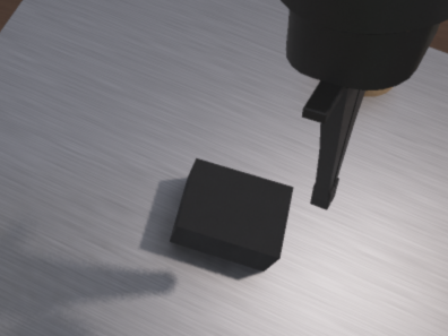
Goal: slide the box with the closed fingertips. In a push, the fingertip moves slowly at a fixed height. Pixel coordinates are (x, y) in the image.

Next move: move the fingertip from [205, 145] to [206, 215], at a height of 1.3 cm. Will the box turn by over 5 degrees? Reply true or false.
true
